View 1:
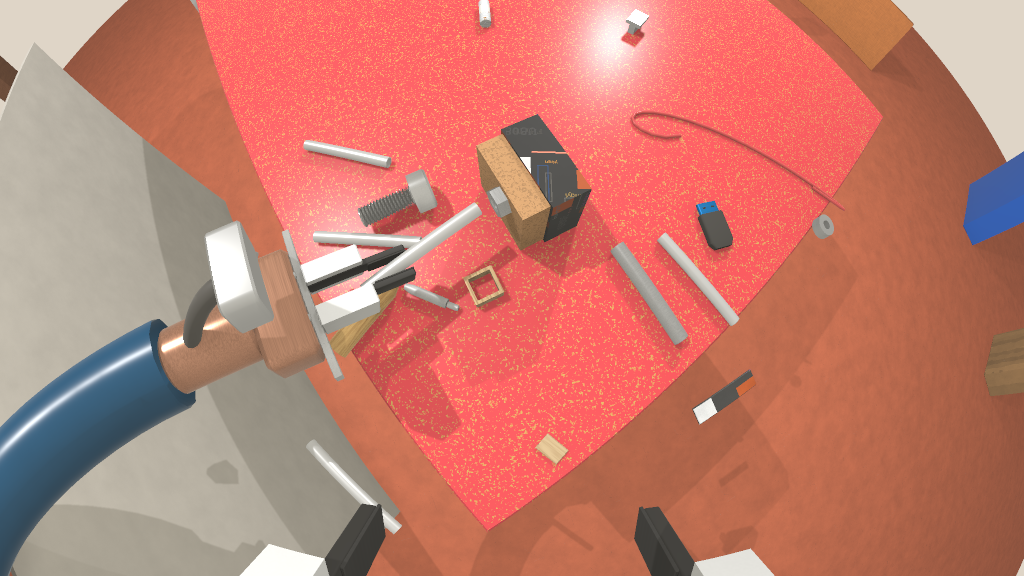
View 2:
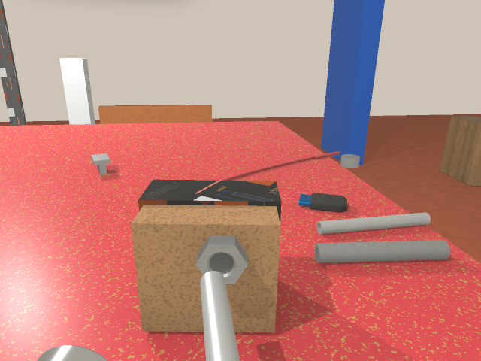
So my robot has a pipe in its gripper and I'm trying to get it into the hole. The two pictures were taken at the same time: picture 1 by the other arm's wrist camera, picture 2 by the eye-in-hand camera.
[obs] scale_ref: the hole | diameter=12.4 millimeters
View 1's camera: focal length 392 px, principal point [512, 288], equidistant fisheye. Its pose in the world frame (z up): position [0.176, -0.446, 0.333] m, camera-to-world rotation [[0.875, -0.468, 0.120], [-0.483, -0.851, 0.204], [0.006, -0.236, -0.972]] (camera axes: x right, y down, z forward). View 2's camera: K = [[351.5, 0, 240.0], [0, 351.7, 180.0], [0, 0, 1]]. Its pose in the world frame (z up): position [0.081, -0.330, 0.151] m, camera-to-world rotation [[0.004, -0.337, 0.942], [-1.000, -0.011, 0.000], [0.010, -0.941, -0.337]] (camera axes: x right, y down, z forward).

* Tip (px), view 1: [477, 208]
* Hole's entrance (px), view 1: [493, 204]
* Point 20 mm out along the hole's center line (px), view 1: [471, 215]
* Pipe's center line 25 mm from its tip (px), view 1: [451, 226]
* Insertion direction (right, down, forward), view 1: [0.88, -0.47, 0.12]
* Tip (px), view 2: [212, 281]
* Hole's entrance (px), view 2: [221, 264]
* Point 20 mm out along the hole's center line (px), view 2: [219, 290]
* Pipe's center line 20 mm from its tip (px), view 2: [216, 310]
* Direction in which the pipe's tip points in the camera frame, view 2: [-0.15, -0.33, 0.93]
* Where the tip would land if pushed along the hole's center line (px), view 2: [214, 266]
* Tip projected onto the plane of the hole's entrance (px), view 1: [491, 201]
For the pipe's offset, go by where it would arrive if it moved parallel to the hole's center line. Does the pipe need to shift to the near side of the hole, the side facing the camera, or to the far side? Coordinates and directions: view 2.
near
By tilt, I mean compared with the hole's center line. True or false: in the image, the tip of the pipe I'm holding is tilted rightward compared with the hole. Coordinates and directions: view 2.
False
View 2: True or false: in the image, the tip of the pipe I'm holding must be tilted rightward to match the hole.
True
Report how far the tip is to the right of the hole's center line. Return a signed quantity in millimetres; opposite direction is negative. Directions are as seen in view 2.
-3.4
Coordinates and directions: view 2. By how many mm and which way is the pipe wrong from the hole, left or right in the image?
3.4 mm left
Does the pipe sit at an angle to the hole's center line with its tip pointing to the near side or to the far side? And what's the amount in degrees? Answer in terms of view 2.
1 deg to the far side
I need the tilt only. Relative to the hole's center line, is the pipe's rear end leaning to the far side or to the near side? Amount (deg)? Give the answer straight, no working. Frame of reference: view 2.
1 deg to the near side
